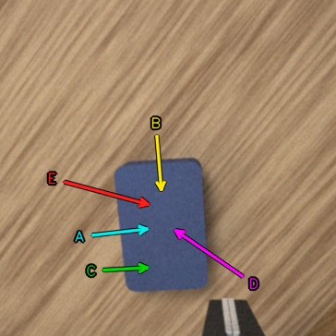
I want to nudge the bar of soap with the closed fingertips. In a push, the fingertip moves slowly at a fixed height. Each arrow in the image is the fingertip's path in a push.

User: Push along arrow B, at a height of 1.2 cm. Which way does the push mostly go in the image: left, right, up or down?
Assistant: down

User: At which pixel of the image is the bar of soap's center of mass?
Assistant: (164, 224)

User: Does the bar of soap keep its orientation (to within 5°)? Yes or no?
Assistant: Yes
